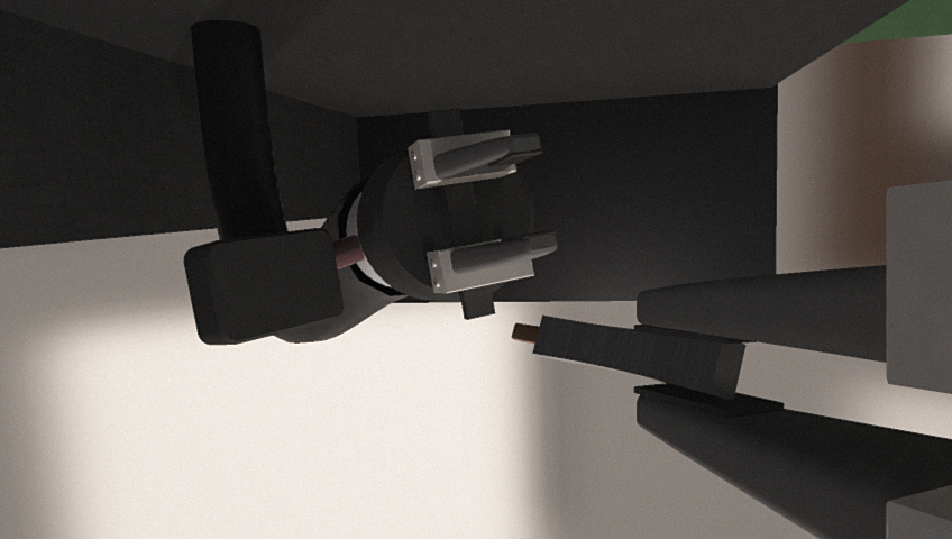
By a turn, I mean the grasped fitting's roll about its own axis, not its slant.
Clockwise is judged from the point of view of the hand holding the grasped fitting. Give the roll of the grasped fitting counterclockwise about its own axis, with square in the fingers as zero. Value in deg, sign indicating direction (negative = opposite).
-18
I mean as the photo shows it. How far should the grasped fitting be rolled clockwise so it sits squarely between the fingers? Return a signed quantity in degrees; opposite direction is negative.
-18
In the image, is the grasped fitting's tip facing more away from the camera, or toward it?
Away
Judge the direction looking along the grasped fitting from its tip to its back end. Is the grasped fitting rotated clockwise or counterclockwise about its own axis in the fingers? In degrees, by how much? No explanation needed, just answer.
Counterclockwise, 18°
